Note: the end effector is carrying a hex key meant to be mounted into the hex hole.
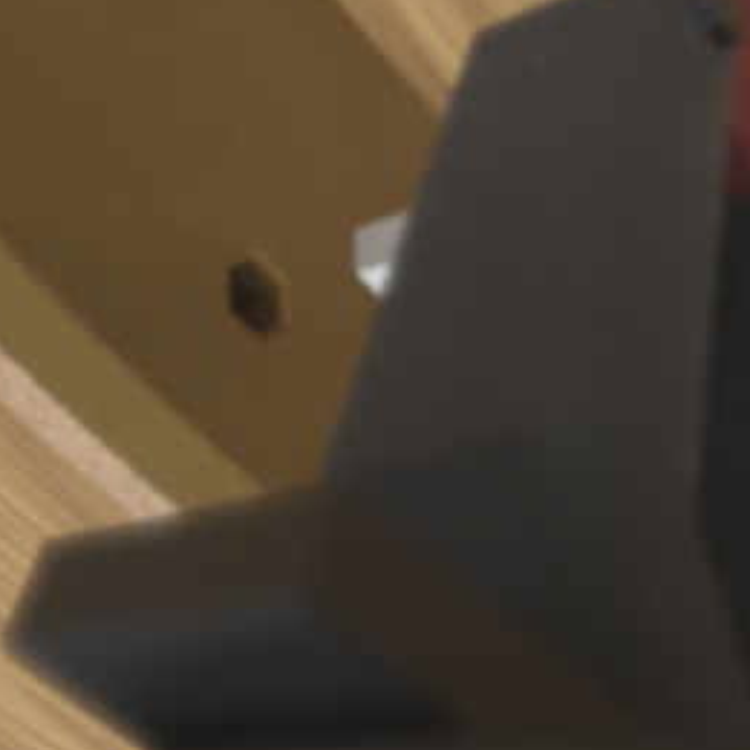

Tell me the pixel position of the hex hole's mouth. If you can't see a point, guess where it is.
(260, 295)
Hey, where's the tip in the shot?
(377, 261)
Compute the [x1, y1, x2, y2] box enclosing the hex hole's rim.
[232, 256, 286, 334]
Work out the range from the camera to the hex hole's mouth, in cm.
16.0 cm
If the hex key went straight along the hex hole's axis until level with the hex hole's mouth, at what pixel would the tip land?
(260, 295)
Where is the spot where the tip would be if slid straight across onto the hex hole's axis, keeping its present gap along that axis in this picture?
(377, 261)
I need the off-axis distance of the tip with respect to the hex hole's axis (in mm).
0.0 mm
